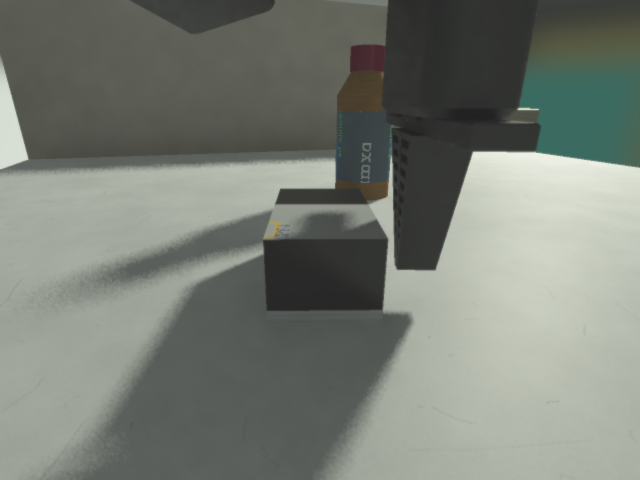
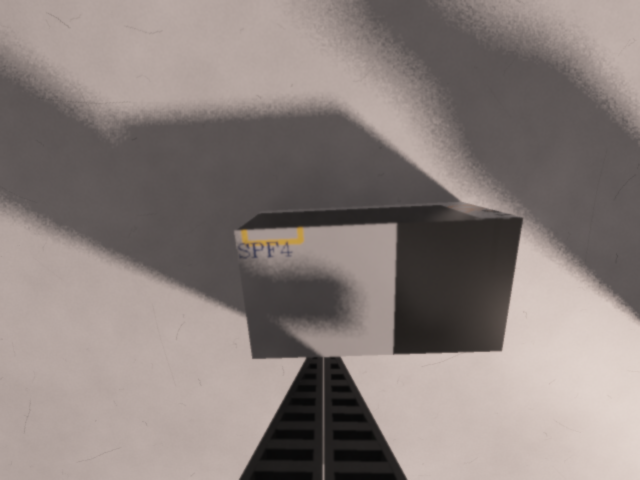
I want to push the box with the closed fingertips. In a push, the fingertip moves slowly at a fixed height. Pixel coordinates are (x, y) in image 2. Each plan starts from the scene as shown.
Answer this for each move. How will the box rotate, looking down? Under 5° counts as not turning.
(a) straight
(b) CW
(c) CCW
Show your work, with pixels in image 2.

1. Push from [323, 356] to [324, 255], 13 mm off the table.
Center of mass: [367, 272]
Looking along the push, its line passes 15 mm left of the center of mass.
Pushing on the left turns it clockwise.
Answer: b

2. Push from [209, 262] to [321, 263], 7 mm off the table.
Center of mass: [367, 272]
The line of the push goes through the center of mass.
That leaves almost no lever to turn it.
Answer: a

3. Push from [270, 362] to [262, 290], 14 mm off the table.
Center of mass: [367, 272]
Looking along the push, its line passes 39 mm left of the center of mass.
Pushing on the left turns it clockwise.
Answer: b

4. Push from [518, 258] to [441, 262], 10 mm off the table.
Center of mass: [367, 272]
The line of the push goes through the center of mass.
That leaves almost no lever to turn it.
Answer: a

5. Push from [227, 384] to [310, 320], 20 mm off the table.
Center of mass: [367, 272]
The line of the push goes through the center of mass.
The fingertip meets that side 52° from head-on, so it slides along it, and the force ends up left of the center of mass.
That turns it clockwise.
Answer: b

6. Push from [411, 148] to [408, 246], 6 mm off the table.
Center of mass: [367, 272]
Looking along the push, its line passes 18 mm left of the center of mass.
Pushing on the left turns it clockwise.
Answer: b
